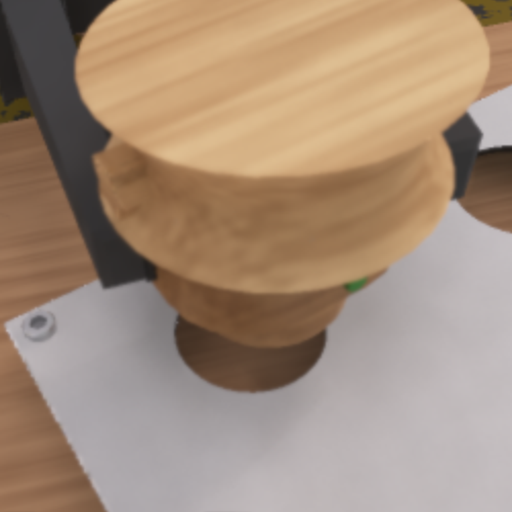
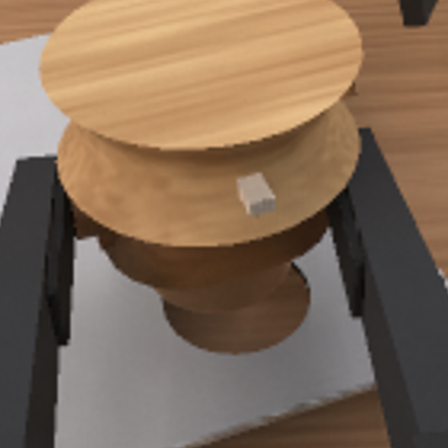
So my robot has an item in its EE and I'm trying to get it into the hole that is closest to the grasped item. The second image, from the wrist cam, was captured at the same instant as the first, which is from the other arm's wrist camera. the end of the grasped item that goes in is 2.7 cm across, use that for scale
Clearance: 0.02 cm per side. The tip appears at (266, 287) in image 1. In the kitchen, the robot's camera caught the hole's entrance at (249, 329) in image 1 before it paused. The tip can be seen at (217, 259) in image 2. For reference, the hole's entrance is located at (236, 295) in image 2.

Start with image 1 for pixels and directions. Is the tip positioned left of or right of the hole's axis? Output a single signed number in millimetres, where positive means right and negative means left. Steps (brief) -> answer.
Tip at (266, 287), hole at (249, 329)
Gap along the axis ≈ 10.1 mm
Pushed straight in, it lands at (265, 323)
Its miss has a component of 15.2 px right
Scale that way ≈ 5.57 px/mm
Offset = 15.2 / 5.57 = 2.7 mm
Answer: 2.7
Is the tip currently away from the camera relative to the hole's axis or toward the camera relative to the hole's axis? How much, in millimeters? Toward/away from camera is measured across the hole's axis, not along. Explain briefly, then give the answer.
Image 1: tip at (266, 287), hole at (249, 329)
Image 2: tip at (217, 259), hole at (236, 295)
Let g be the gap along the axis, d the offset away from image 1's camera, and s the offset to the right in image 1
s ≈ 2.7 mm
In image 1 it looks 7.2 mm out along the axis: 0.62 g + 0.79 d - 0.01 s = 7.2
In image 2 it looks 6.7 mm out along the axis: 0.69 g - 0.69 d + 0.23 s = 6.7
Solving: g = 10.1 mm, d = 1.3 mm
Answer: 1.3 mm away
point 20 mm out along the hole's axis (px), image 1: (250, 251)
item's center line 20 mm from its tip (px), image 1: (269, 198)
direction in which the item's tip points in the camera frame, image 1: [0.09, 0.62, 0.78]
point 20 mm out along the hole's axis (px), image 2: (230, 215)
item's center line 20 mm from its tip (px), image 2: (210, 173)
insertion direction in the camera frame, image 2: [0.05, 0.81, 0.58]
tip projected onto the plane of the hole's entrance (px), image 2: (220, 298)
